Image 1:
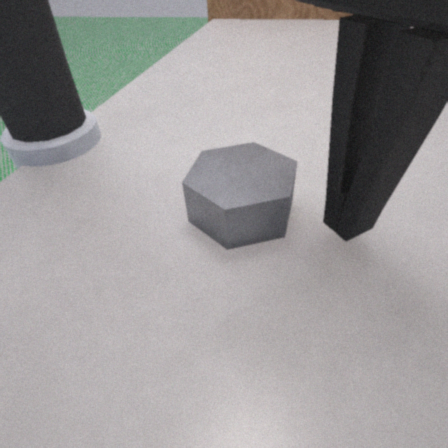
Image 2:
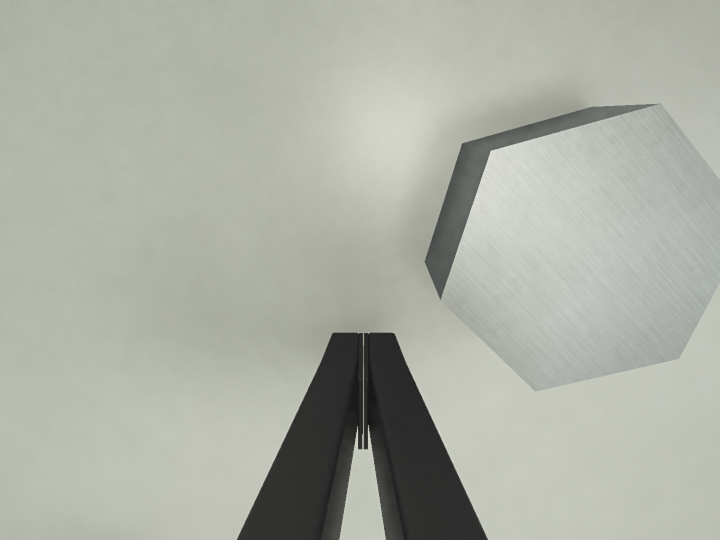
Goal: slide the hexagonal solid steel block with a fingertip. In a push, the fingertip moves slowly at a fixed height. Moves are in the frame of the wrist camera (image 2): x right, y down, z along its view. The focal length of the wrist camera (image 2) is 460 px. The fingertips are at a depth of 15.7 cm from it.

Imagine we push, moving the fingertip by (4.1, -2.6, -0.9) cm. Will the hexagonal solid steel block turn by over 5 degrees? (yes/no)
no

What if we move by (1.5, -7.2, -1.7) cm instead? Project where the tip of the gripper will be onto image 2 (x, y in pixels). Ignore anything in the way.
(412, 140)
